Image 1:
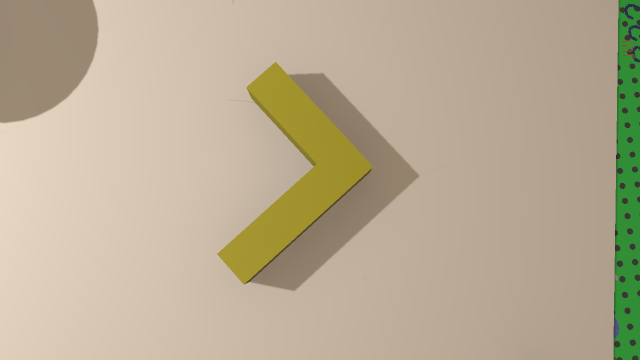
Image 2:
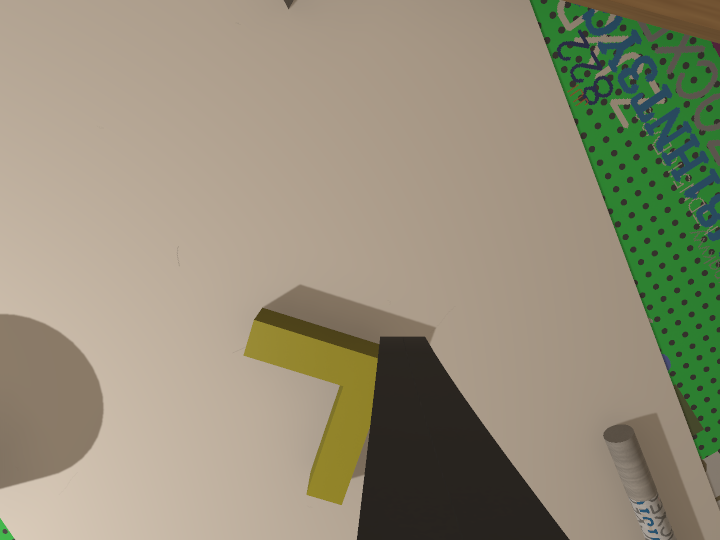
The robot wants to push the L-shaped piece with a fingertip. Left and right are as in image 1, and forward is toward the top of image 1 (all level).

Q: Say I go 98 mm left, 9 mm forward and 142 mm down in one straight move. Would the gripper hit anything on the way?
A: Yes.
